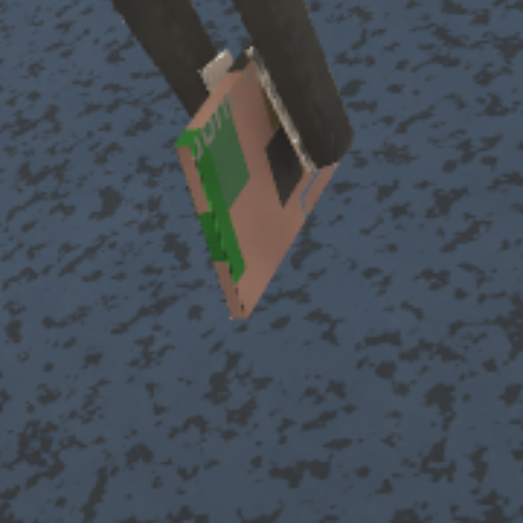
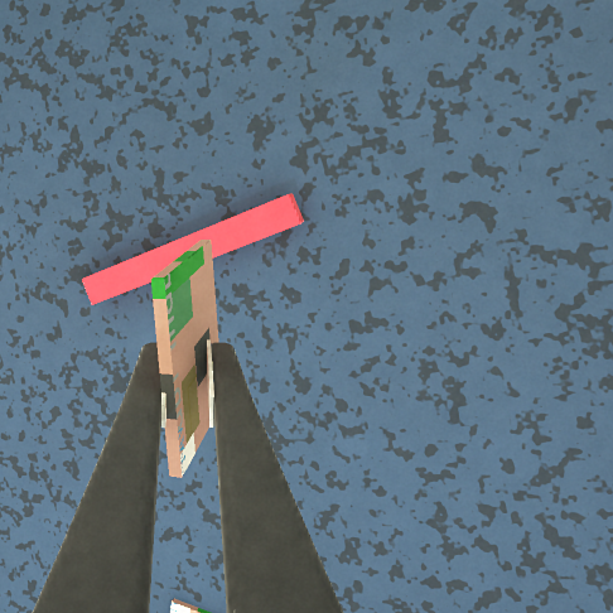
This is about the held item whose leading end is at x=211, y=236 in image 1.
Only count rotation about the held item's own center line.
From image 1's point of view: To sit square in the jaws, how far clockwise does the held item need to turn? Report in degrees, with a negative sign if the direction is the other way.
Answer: -19
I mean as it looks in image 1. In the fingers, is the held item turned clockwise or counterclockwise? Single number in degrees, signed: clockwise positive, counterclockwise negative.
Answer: +19
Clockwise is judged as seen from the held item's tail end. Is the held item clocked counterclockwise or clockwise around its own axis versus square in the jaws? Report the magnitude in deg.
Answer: 19° counterclockwise
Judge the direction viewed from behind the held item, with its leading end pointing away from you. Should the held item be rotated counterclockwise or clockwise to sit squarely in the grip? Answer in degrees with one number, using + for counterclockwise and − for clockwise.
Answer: -19
